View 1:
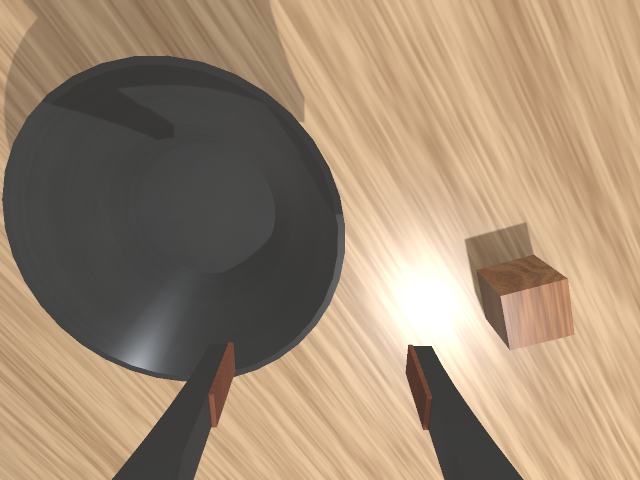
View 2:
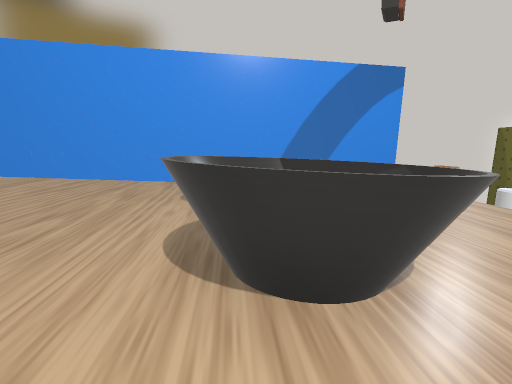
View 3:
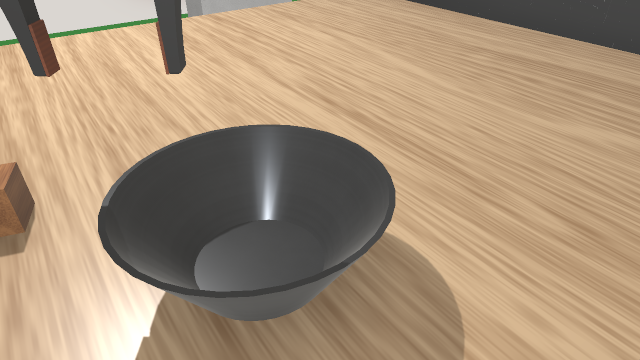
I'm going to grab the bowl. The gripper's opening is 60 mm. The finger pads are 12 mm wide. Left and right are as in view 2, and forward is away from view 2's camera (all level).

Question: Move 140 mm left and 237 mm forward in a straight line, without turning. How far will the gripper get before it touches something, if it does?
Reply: All the way
